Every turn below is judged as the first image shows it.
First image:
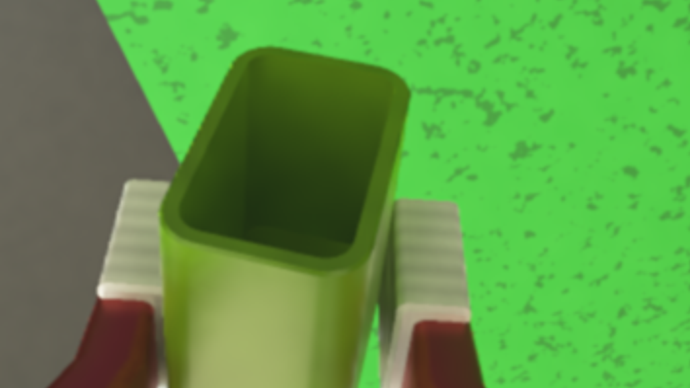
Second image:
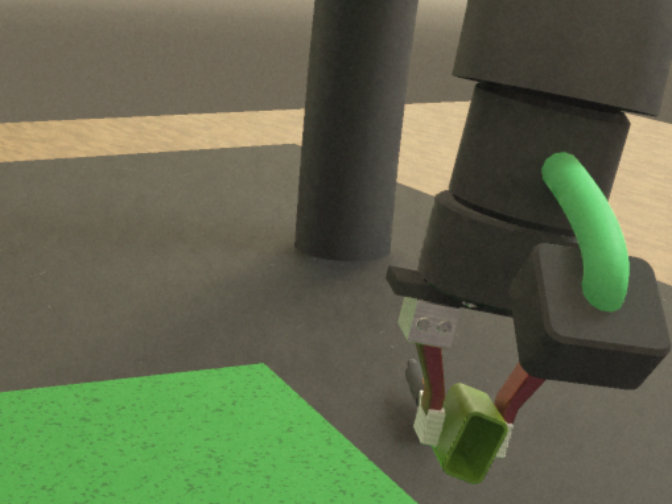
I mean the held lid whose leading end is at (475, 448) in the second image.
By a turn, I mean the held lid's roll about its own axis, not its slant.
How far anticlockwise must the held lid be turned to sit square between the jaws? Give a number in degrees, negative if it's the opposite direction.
+11
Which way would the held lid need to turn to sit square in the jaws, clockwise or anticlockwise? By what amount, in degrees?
11° anticlockwise
